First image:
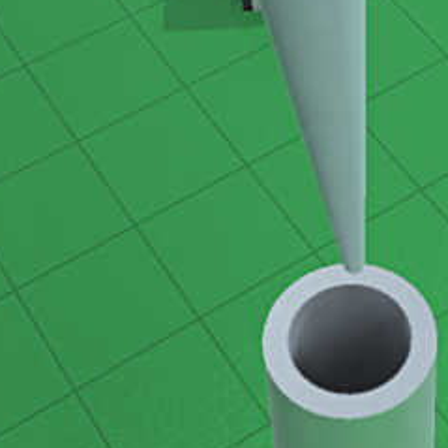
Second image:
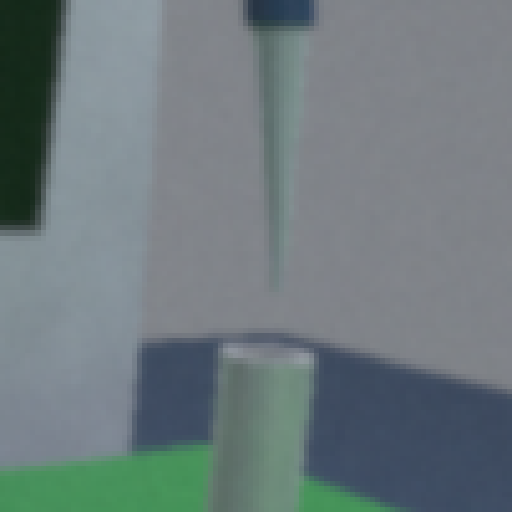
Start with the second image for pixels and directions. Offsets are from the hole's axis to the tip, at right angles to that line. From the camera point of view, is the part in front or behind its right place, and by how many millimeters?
Behind, 0.7 mm

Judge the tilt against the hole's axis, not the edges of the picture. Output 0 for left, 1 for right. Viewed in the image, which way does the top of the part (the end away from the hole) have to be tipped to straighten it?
1

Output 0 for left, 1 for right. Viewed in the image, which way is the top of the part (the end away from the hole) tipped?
0

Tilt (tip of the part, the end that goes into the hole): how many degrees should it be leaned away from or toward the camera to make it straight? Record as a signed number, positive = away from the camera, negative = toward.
-2°

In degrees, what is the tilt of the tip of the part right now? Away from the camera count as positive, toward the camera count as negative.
+2°
